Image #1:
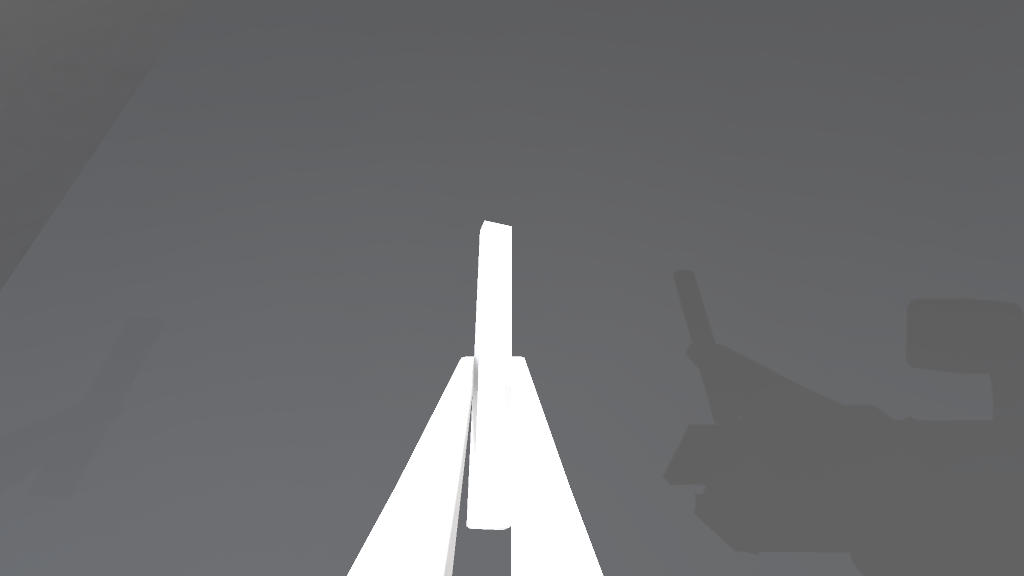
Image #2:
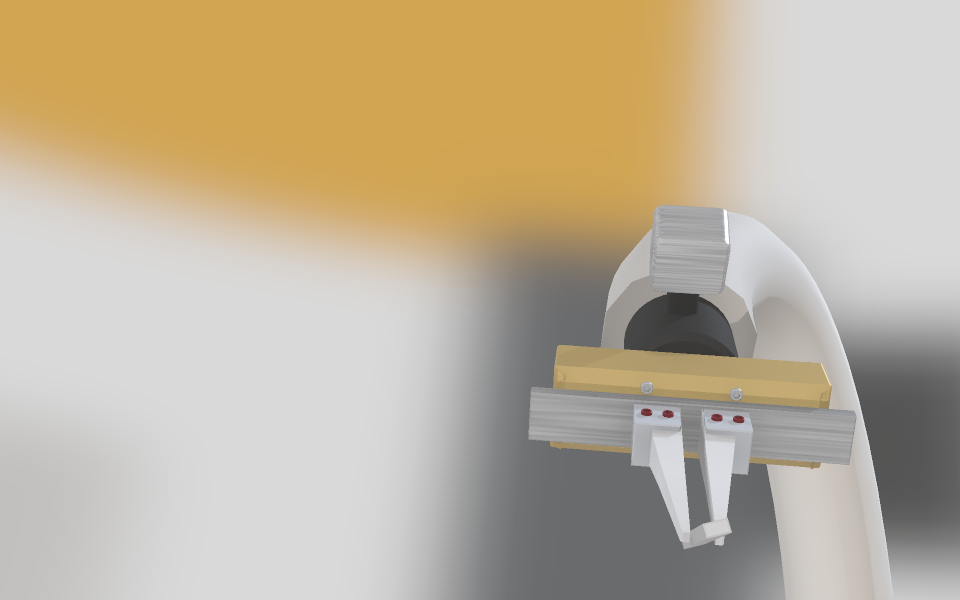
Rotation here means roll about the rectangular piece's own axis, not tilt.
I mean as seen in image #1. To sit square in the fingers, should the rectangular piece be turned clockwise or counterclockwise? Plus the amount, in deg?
19° counterclockwise

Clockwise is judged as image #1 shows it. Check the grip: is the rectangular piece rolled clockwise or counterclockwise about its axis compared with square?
clockwise

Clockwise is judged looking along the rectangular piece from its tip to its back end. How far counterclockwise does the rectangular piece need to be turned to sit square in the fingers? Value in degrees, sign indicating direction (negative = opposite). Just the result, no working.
-19

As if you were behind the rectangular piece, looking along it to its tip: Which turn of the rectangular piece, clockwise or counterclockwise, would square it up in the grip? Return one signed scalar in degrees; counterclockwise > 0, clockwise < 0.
19
